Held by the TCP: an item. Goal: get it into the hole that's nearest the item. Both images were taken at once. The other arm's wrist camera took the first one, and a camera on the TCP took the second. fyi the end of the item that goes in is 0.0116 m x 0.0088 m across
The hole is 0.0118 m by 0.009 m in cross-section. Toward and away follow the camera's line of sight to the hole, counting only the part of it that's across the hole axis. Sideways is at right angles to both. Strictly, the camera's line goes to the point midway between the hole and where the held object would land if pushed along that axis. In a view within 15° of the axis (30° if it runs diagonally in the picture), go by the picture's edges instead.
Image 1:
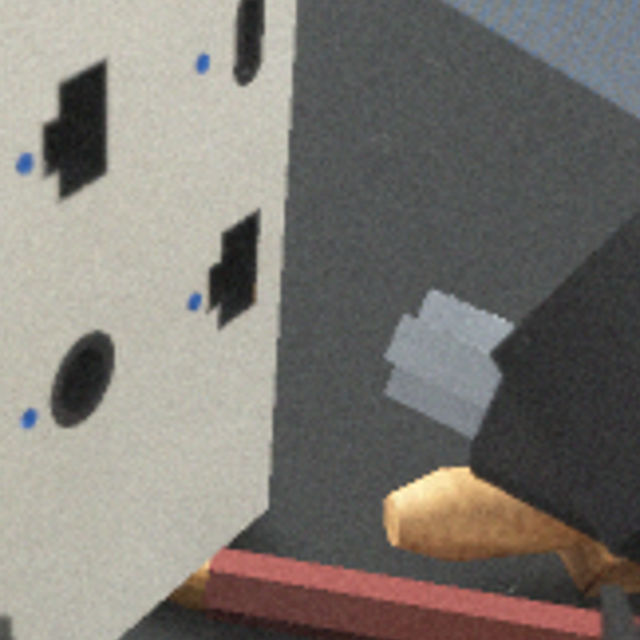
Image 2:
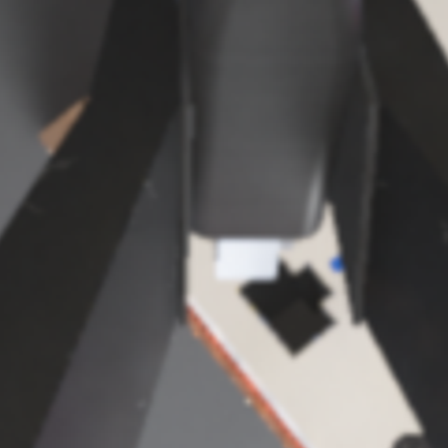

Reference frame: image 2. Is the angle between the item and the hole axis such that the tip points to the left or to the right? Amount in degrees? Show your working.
Tip at (243,232)
30 mm back along its center line: (259,92)
If it were straight, that would be at (176,114)
The difference has a component of 83.0 px to the right
At about 10.24 px/mm, that's 83.0 / 10.24 = 8.1 mm
Its rear end leans asin(8.1 / 30) = 16° that way, so its tip points to the left
=> left, 16°
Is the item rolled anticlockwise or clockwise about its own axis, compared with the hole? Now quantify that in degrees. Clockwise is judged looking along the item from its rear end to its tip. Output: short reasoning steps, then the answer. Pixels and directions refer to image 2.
Across its tip, its midline runs from (205,232) to (281,232)
Matched to the hole, that would run from (212,252) to (274,212)
So it's rolled about 35° clockwise
=> clockwise, 35°
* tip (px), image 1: (424,347)
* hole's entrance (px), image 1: (238,269)
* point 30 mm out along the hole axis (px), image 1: (486,364)
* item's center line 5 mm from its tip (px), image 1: (460,364)
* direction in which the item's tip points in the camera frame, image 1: [-0.63, -0.30, 0.72]
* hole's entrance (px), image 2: (286,306)
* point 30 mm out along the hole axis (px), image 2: (233,212)
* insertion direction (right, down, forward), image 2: [0.27, 0.45, 0.85]
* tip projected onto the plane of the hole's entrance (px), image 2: (282,301)
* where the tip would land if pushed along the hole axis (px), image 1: (238,275)
